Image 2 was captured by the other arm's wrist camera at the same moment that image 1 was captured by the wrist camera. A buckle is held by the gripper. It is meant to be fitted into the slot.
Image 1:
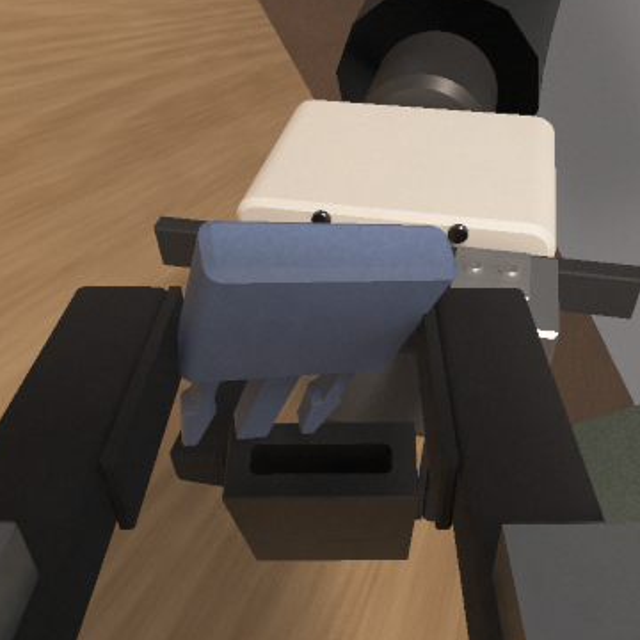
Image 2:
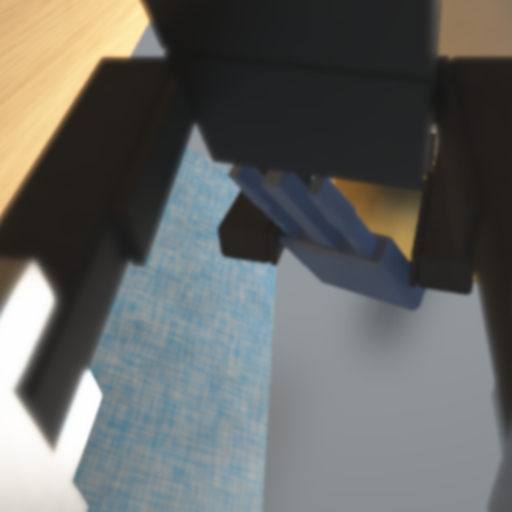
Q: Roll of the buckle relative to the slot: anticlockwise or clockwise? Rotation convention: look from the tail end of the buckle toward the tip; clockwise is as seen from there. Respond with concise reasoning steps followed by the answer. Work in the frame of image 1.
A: Across its tip, its midline runs from (181, 433) to (312, 420)
Matched to the slot, that would run from (181, 418) to (313, 434)
So it's rolled about 13° anticlockwise
Answer: Anticlockwise
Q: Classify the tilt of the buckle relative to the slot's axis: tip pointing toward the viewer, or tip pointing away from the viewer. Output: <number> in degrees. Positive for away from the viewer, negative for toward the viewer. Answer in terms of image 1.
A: +7
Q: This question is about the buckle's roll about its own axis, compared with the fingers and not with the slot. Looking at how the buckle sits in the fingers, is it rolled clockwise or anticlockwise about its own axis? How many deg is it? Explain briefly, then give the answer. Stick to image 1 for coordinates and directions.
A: Across its tip, its midline runs from (181, 433) to (312, 420)
Square in the fingers, that would run from (181, 418) to (313, 434)
So it's rolled about 13° anticlockwise
Answer: 13° anticlockwise
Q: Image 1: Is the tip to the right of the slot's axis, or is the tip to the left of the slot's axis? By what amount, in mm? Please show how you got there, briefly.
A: Tip at (249, 426), slot at (321, 458)
Gap along the axis ≈ 12.5 mm
Pushed straight in, it lands at (260, 456)
Its miss has a component of 58.0 px to the left
Scale that way ≈ 6.0 px/mm
Offset = 58.0 / 6.0 = 9.7 mm
Answer: 9.7 mm left
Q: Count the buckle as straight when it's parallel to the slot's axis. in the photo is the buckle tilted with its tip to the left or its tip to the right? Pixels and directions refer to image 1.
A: left
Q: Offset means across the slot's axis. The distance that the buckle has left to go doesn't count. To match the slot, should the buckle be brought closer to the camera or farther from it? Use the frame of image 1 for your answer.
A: Closer
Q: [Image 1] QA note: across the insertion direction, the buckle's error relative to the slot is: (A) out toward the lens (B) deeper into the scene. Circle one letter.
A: B
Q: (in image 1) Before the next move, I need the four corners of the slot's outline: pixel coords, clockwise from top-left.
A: (251, 444), (391, 443), (392, 473), (249, 474)
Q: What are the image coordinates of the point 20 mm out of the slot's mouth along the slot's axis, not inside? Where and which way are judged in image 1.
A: (312, 407)
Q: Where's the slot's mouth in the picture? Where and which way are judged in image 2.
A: (325, 140)
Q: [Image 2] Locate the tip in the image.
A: (274, 175)
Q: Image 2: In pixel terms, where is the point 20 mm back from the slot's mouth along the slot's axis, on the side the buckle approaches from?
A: (336, 202)
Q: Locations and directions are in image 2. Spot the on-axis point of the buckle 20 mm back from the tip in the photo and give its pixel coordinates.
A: (322, 228)
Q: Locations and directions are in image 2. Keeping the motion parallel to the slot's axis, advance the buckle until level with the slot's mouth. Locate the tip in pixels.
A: (262, 134)
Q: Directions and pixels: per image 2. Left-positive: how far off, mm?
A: 9.4 mm
